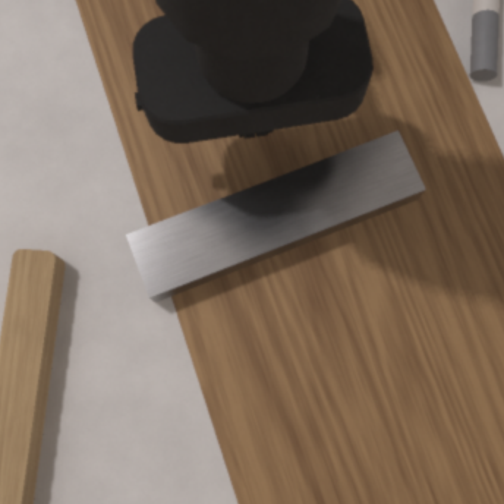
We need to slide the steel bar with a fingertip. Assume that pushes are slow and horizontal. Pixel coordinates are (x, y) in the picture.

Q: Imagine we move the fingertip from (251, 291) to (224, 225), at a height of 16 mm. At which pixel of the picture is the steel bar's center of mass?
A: (276, 216)

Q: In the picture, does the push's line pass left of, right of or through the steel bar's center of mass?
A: Left of it

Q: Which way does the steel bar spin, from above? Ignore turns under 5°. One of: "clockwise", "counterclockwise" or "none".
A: clockwise
